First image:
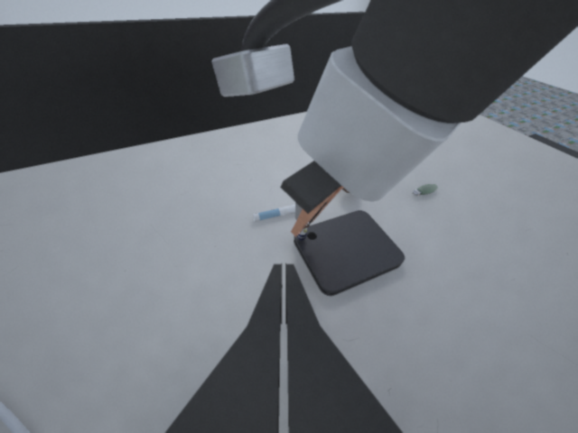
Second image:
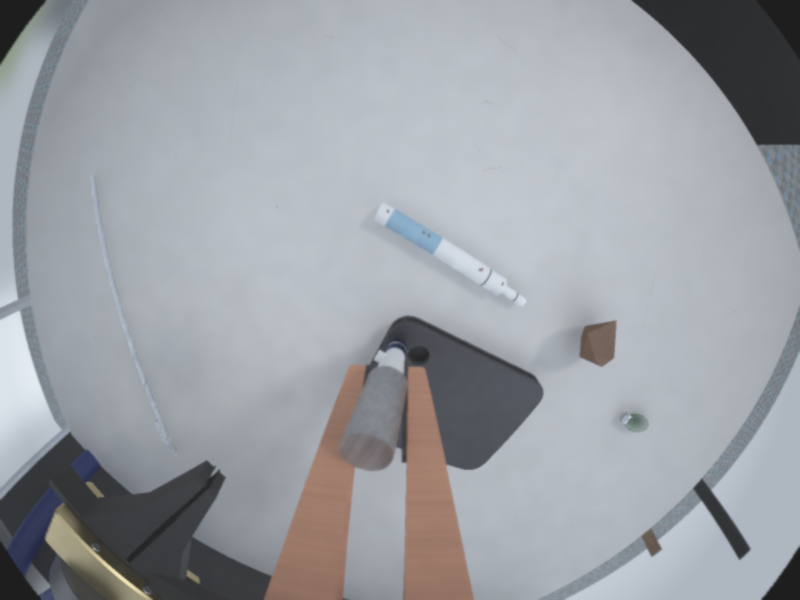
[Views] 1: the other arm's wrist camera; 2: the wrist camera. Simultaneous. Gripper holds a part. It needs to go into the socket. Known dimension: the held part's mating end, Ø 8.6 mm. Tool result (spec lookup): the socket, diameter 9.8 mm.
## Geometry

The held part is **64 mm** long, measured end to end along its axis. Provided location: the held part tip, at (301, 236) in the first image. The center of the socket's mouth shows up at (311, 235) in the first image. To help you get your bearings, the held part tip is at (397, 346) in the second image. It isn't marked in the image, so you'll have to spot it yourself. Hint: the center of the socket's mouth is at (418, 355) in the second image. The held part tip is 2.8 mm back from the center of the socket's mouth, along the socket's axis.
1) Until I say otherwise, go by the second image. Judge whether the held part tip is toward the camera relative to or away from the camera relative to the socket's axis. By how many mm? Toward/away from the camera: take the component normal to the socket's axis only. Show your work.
The second image: tip at (397, 346), socket at (418, 355)
The first image: tip at (301, 236), socket at (311, 235)
Let g be the gap along the axis, d the offset away from the second image's camera, and s the offset to the right in the second image
s ≈ -9.8 mm
In the second image it looks -4.0 mm out along the axis: 0.47 g + 0.88 d + 0.07 s = -4.0
In the first image it looks -2.8 mm out along the axis: 0.62 g - 0.4 d + 0.67 s = -2.8
Solving: g = 2.7 mm, d = -5.2 mm
Final answer: 5.2 mm toward
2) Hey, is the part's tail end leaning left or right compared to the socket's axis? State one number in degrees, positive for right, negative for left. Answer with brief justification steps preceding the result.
Tip at (397, 346)
50 mm back along its center line: (375, 420)
If it were straight, that would be at (386, 421)
The difference has a component of 10.6 px left
At about 3.4 px/mm, that's 10.6 / 3.4 = 3.1 mm
Its tail end leans asin(3.1 / 50) = 4° that way, so its tip points right
Final answer: -4
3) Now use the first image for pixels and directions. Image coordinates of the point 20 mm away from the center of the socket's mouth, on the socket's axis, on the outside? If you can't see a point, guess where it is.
(314, 222)
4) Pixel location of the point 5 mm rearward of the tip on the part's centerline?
(302, 233)
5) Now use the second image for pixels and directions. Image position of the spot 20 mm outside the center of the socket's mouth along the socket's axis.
(418, 379)
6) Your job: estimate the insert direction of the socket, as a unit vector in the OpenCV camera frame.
[0.06, -0.31, 0.95]
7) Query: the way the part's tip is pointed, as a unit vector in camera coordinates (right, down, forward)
[0.12, -0.30, 0.95]
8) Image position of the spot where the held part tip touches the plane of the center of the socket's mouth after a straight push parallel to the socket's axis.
(398, 344)
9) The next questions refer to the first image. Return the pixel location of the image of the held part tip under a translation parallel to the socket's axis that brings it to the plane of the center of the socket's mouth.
(301, 238)
